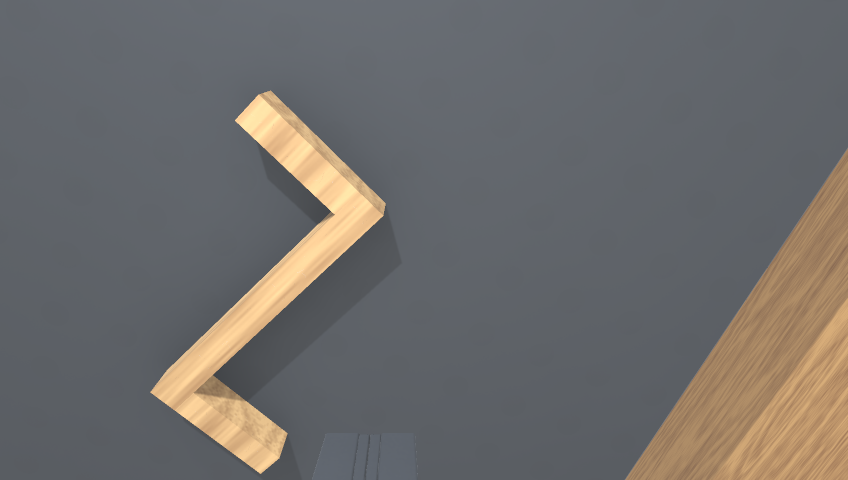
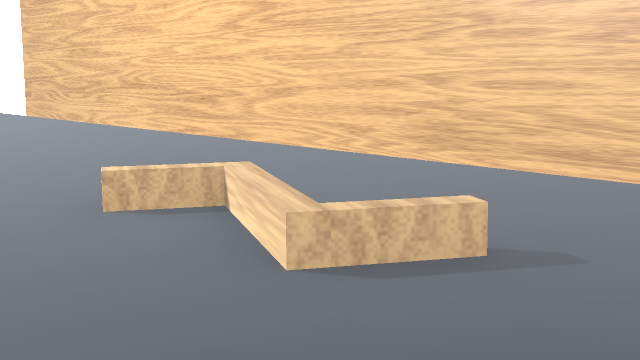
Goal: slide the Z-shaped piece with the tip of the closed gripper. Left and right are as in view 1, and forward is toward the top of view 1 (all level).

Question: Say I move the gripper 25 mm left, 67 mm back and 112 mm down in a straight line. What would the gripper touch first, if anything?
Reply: Nothing
